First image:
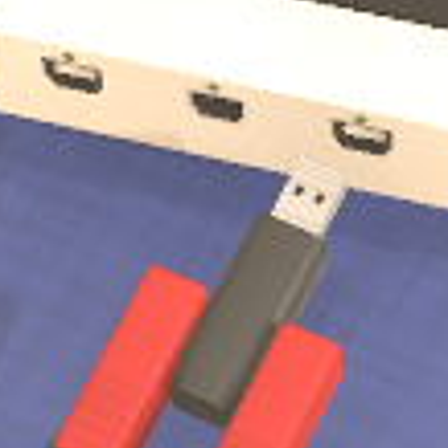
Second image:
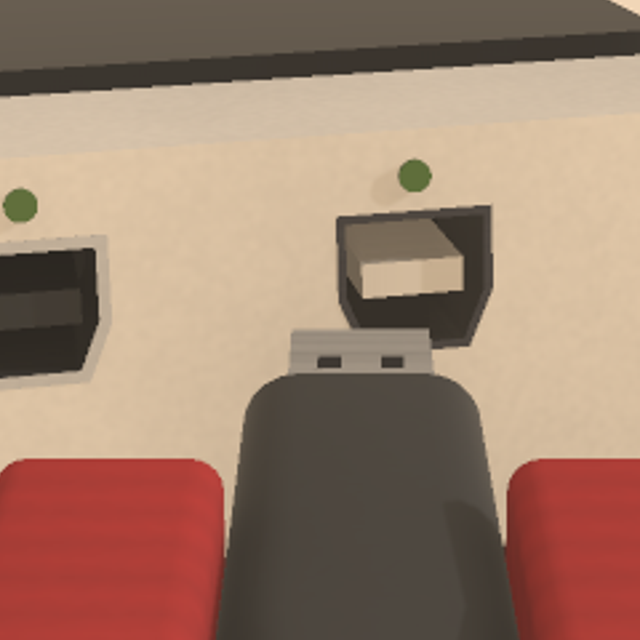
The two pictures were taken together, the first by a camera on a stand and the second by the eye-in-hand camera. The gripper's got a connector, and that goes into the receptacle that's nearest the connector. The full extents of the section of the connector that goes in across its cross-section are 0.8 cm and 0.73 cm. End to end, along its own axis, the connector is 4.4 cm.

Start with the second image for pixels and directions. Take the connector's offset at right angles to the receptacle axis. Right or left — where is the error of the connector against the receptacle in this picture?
Left
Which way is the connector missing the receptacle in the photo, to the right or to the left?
It's missing it to the left.
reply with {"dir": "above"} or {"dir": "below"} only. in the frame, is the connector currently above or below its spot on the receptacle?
{"dir": "below"}
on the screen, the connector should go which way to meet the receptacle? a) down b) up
b
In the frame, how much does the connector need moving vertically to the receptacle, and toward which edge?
4.5 mm, toward the top edge
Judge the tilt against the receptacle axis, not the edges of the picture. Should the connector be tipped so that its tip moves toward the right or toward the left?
Its tip should move toward the left.
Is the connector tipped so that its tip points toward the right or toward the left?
Its tip points toward the right.
